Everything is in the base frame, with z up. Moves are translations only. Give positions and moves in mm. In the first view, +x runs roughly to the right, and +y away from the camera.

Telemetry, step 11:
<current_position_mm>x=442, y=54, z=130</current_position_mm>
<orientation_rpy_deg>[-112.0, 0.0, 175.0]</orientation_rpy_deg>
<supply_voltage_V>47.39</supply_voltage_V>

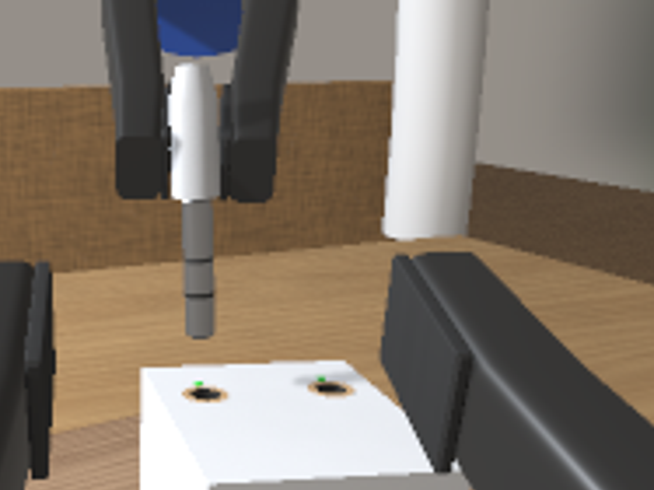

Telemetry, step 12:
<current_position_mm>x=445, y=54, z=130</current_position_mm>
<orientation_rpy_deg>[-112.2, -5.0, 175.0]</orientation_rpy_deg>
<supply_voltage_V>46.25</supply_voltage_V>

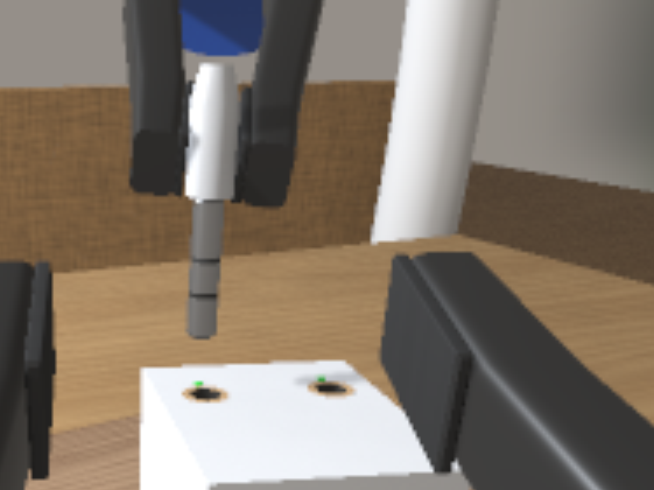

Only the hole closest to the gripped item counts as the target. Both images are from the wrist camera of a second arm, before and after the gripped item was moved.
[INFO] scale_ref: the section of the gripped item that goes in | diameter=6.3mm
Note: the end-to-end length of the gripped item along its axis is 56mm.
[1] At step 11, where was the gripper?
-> x=442, y=54, z=130
